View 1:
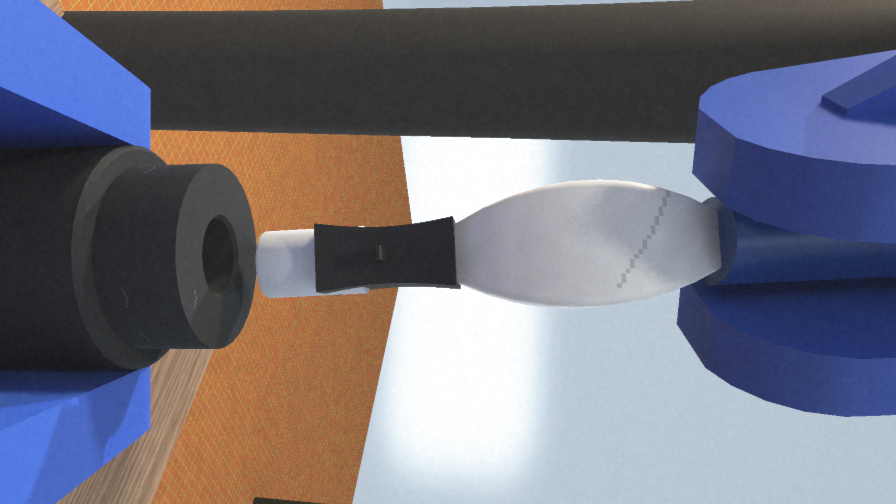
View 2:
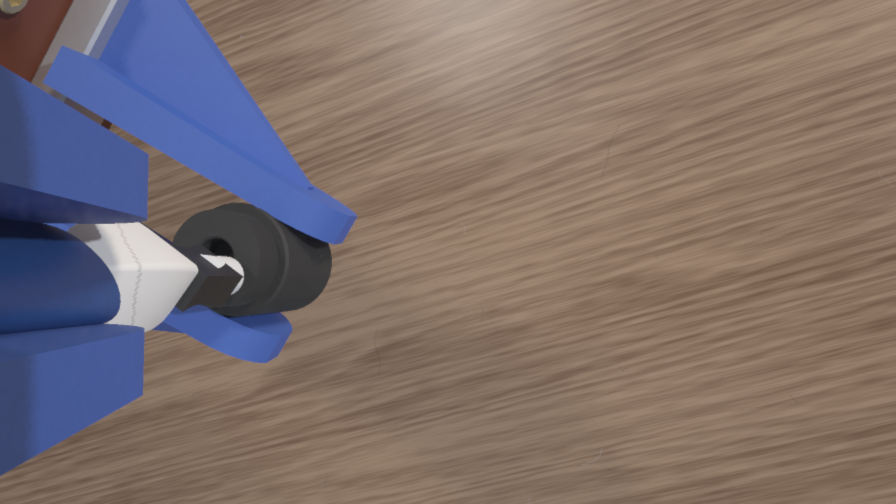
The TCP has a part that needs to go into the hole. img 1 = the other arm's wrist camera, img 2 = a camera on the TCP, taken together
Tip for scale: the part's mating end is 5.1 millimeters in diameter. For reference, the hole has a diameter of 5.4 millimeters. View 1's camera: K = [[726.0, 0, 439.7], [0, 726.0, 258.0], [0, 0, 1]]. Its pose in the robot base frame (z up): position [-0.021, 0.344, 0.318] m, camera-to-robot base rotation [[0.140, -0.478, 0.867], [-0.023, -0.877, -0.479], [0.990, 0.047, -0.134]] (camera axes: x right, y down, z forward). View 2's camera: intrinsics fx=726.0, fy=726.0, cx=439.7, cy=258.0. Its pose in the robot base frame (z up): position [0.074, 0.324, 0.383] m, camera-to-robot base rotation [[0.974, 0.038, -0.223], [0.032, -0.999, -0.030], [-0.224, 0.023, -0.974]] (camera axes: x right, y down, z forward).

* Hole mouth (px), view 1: [221, 256]
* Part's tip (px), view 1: [266, 264]
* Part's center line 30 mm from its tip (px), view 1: [665, 244]
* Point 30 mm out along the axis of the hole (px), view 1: [650, 250]
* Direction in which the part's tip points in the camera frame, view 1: [-1.00, 0.05, 0.07]
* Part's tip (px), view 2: [225, 276]
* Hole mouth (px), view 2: [214, 258]
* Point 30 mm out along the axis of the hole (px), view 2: [53, 248]
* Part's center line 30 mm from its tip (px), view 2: [87, 273]
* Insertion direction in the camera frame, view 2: [0.20, 0.03, 0.98]
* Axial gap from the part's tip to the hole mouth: 1.9 mm
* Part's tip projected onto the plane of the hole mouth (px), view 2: [232, 276]
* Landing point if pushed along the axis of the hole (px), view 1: [241, 265]

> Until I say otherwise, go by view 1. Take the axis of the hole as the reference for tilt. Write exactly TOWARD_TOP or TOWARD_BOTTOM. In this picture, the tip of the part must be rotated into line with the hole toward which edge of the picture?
TOWARD_TOP

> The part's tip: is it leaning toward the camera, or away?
toward

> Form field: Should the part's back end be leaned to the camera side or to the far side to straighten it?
The back end should be leaned 4° to the camera side.

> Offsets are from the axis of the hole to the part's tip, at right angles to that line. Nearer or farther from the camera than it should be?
farther

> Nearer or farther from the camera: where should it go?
nearer

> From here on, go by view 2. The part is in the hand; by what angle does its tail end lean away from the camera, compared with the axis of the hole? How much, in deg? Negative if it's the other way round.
-4

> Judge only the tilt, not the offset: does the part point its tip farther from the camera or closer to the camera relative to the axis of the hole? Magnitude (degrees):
Farther, 4 deg

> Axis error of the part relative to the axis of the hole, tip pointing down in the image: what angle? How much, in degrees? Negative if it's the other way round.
0
